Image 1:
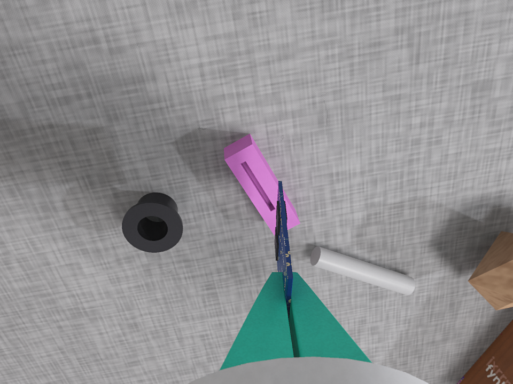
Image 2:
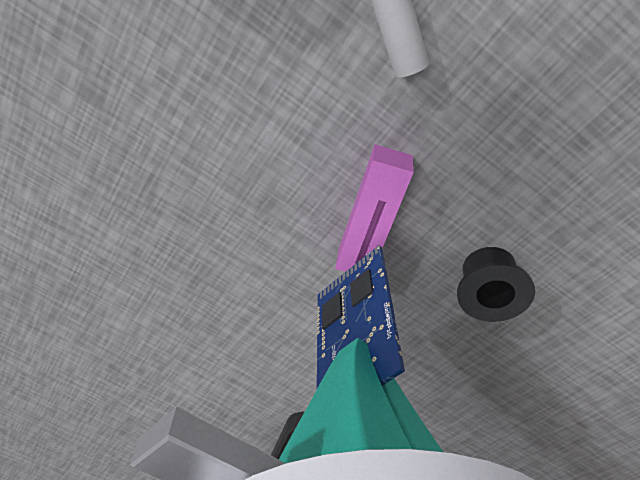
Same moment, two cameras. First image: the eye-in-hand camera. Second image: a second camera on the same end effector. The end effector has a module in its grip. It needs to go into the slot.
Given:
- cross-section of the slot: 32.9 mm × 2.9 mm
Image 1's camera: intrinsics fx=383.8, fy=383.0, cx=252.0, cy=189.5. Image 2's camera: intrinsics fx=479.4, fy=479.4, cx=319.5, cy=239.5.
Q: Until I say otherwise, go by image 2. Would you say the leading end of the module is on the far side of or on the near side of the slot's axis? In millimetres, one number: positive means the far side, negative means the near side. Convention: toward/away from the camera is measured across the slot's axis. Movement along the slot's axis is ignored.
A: -2
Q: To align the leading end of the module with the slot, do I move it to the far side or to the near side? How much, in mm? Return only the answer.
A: 2 mm to the far side
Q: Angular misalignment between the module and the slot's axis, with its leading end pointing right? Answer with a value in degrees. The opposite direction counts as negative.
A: -8
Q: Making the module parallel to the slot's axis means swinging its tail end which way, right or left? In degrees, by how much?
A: 8° left
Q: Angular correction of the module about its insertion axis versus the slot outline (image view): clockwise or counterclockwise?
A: counterclockwise
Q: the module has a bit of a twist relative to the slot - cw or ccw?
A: cw
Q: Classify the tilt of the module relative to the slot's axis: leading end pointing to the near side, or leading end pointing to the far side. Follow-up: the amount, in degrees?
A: 1° to the far side
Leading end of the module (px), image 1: [278, 209]
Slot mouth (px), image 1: [258, 187]
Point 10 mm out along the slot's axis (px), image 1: [260, 196]
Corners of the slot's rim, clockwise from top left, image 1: [240, 164], [245, 161], [275, 209], [270, 211]
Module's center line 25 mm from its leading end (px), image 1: [281, 247]
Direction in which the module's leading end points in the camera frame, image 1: [0.00, -0.56, 0.83]
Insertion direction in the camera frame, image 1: [-0.09, -0.47, 0.88]
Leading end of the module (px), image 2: [348, 271]
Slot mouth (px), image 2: [370, 234]
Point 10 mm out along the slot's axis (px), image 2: [368, 248]
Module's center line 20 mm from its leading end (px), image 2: [351, 308]
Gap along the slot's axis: 28 mm
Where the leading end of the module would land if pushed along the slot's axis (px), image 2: [354, 229]
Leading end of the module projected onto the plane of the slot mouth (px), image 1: [270, 181]
